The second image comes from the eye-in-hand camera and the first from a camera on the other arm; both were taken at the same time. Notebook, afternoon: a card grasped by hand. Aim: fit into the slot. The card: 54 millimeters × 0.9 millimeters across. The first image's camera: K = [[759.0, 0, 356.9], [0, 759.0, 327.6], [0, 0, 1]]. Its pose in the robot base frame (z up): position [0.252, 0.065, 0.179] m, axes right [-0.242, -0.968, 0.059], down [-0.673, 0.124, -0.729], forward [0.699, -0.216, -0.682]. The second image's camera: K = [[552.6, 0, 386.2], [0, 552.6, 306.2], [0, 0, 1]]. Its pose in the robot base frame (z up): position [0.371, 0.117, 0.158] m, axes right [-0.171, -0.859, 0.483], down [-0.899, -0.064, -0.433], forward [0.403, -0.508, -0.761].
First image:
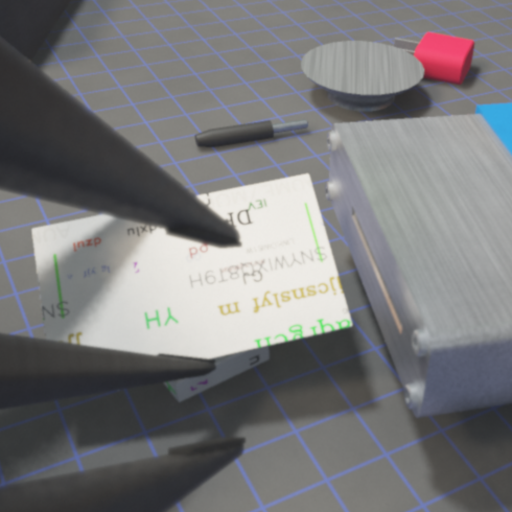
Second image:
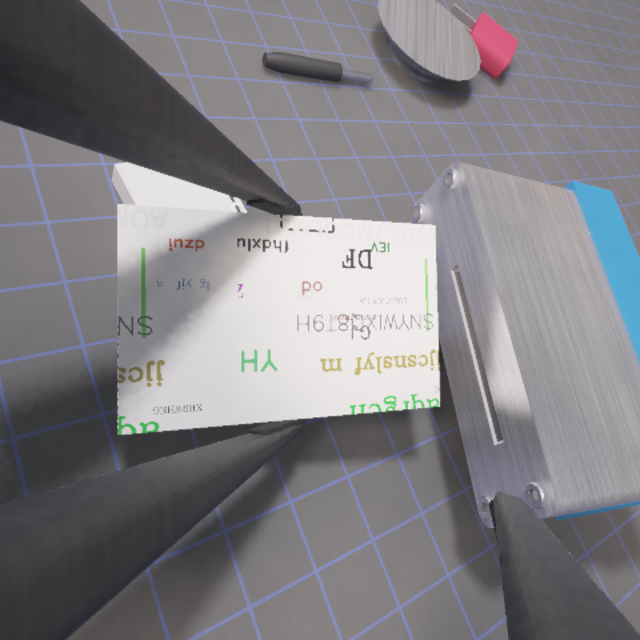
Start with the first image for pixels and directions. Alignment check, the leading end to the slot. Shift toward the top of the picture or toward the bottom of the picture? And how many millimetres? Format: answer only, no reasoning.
Down, 6.8 mm
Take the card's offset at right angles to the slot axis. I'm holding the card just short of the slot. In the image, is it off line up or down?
up
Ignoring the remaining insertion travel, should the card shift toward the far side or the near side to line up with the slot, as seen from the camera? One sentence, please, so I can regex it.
It should shift toward the near side.
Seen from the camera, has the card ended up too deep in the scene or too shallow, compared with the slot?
Too deep
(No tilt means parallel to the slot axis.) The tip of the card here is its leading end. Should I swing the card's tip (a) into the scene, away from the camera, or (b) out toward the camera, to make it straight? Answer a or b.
a
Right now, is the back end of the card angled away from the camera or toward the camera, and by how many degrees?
Away from the camera, 4 degrees
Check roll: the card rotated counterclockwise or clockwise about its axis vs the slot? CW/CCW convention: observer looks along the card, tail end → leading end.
Clockwise
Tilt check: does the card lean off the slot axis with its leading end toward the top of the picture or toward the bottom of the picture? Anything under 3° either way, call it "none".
Up
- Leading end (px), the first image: (329, 247)
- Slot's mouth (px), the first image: (374, 264)
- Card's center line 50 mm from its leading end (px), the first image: (166, 281)
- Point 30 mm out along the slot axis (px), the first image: (275, 275)
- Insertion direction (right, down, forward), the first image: [0.97, -0.12, 0.22]
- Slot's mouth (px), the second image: (475, 349)
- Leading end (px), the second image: (437, 315)
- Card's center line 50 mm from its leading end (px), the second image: (270, 316)
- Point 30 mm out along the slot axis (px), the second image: (390, 346)
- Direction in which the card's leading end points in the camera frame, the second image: [0.91, 0.00, 0.42]
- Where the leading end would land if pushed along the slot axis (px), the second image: (467, 317)
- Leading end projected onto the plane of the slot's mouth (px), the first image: (365, 243)
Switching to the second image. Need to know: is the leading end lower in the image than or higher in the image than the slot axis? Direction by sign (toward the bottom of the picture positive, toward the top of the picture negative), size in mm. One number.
-9.7
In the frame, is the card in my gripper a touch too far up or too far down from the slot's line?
up
